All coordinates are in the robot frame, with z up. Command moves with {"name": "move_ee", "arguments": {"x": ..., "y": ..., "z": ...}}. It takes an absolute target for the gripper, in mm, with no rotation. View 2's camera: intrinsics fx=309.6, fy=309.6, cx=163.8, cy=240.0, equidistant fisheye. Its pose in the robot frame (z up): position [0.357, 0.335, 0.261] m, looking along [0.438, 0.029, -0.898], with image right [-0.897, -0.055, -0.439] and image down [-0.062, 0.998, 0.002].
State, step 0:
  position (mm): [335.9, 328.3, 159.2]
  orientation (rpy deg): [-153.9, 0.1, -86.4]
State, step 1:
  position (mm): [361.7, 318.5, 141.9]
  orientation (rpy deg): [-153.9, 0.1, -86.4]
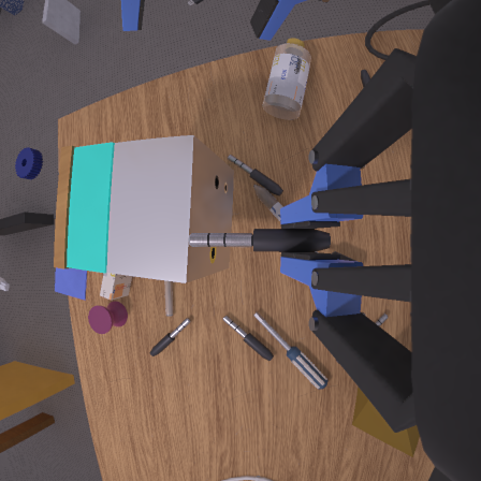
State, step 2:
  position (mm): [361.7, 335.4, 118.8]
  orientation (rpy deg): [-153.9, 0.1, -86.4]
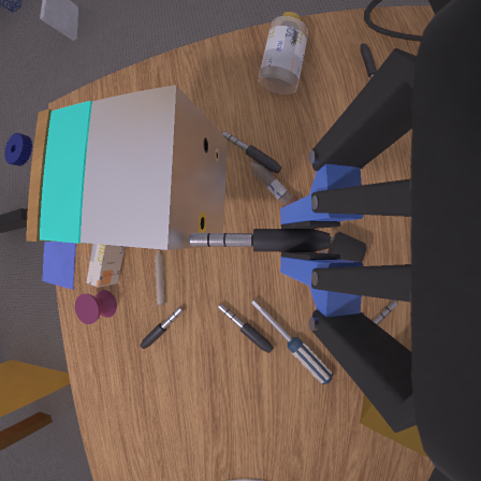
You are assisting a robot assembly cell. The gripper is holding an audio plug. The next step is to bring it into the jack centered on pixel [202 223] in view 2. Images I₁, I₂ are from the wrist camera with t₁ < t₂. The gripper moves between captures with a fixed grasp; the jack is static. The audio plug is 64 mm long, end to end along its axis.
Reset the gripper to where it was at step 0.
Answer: {"name": "move_ee", "arguments": {"x": 335.9, "y": 328.3, "z": 159.2}}
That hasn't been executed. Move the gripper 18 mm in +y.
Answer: {"name": "move_ee", "arguments": {"x": 361.7, "y": 353.4, "z": 118.8}}
